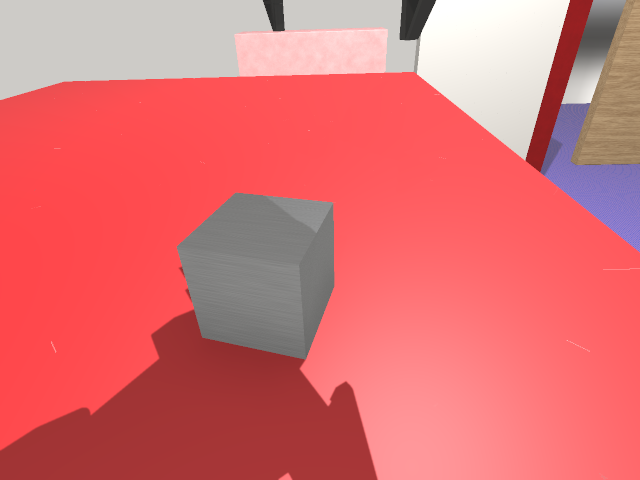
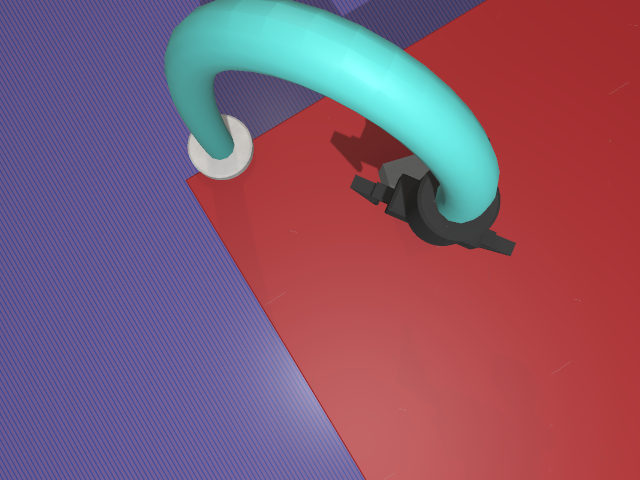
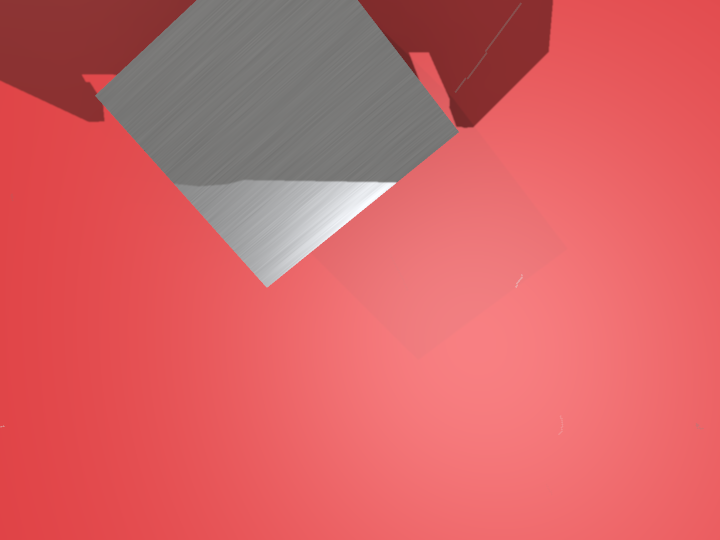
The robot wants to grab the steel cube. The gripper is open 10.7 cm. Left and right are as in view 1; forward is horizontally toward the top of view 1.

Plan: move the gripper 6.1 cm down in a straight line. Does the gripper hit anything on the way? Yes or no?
No
